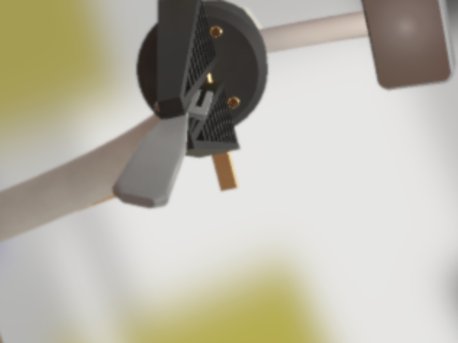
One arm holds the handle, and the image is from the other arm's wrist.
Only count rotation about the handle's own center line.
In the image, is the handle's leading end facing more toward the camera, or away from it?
toward

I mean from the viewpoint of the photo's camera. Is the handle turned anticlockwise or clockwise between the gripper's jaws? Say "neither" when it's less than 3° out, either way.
clockwise
